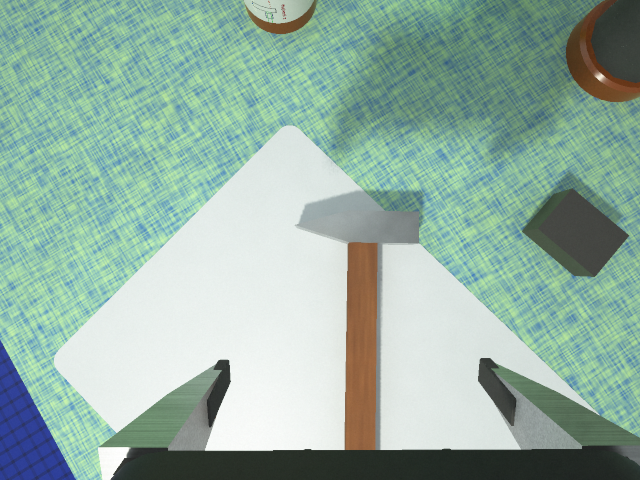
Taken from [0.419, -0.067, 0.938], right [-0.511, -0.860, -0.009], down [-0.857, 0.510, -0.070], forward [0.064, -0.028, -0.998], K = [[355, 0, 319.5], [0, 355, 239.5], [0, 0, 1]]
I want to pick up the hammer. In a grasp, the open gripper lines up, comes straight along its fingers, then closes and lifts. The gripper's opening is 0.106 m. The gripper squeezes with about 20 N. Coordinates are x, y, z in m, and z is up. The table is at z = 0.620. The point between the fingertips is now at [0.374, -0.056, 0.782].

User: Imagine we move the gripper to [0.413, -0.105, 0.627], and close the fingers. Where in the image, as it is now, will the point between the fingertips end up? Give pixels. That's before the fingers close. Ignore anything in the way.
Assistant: [363, 249]

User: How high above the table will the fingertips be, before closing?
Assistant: 0.007 m

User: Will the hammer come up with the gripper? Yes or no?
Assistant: Yes
